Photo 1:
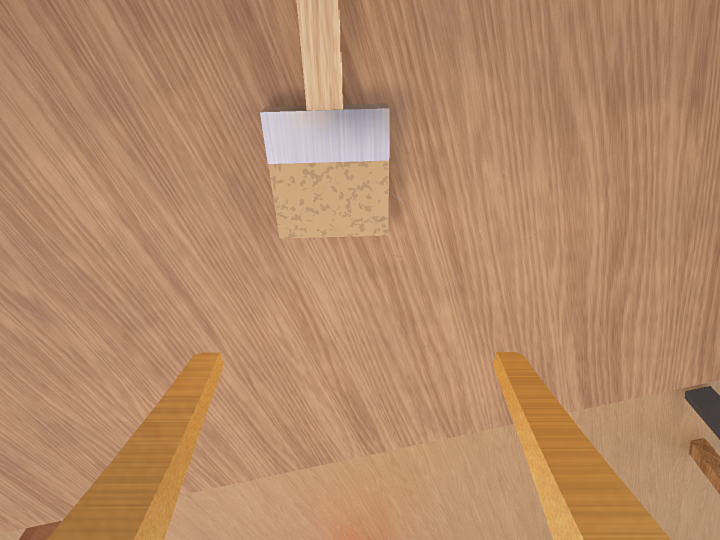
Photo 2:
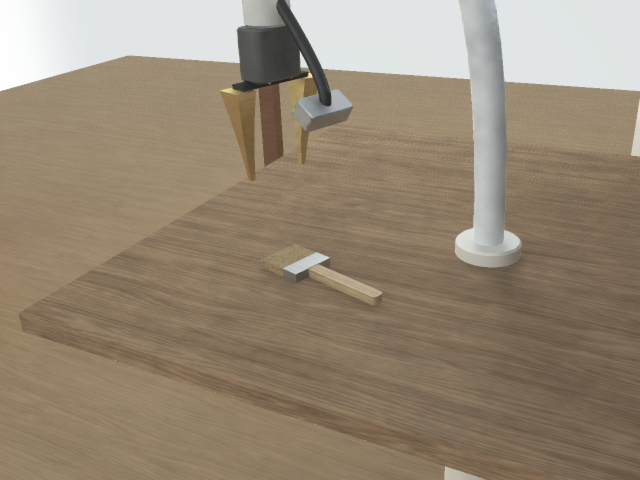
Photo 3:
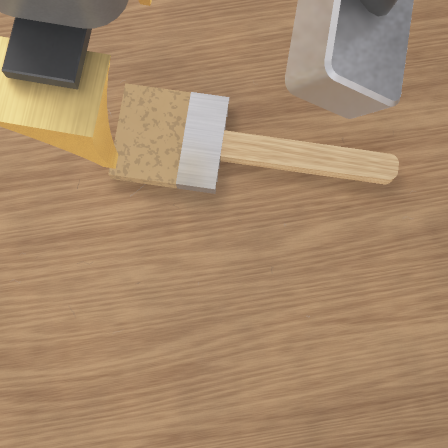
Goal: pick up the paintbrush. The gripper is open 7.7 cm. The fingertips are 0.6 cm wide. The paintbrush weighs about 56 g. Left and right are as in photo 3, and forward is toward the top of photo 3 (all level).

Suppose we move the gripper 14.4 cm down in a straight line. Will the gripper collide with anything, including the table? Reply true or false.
true
